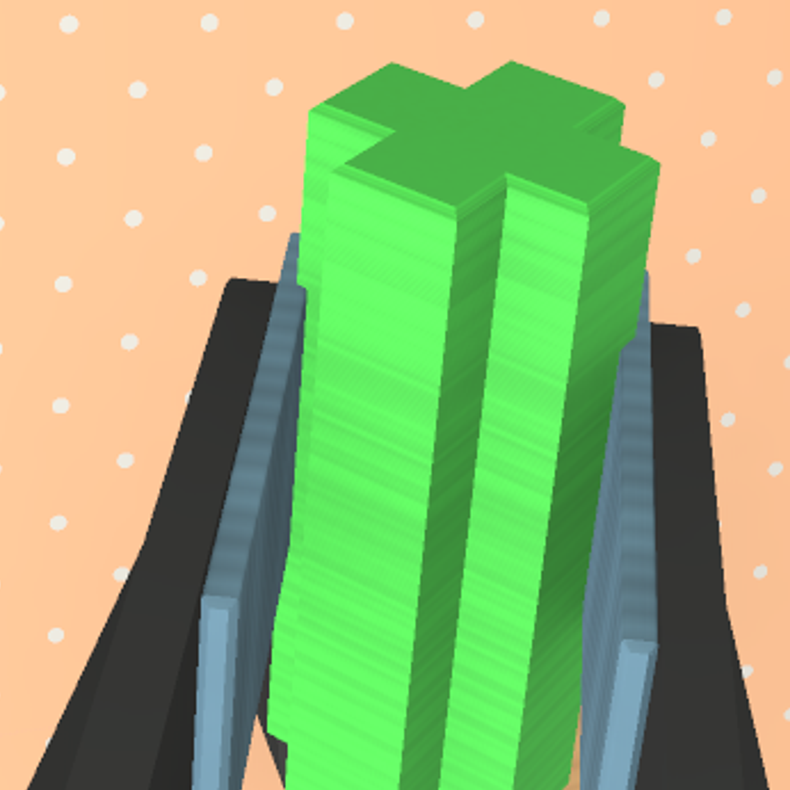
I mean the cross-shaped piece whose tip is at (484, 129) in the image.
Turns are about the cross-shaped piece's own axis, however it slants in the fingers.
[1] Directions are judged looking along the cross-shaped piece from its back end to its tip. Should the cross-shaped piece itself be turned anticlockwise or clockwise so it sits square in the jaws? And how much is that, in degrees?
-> Clockwise, 29°
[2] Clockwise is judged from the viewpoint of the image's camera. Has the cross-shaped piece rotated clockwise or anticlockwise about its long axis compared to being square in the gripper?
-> Clockwise
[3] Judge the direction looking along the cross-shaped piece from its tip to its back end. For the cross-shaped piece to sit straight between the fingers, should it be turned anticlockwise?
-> Yes
